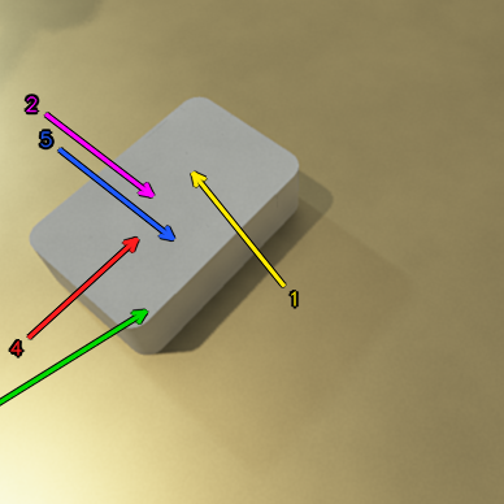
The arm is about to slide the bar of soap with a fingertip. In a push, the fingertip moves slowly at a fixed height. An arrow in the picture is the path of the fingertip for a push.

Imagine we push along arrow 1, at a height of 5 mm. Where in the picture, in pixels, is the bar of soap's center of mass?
[174, 217]

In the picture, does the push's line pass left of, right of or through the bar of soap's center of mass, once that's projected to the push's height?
Right of it

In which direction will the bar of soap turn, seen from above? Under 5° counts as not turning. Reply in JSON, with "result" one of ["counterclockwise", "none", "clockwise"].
{"result": "counterclockwise"}
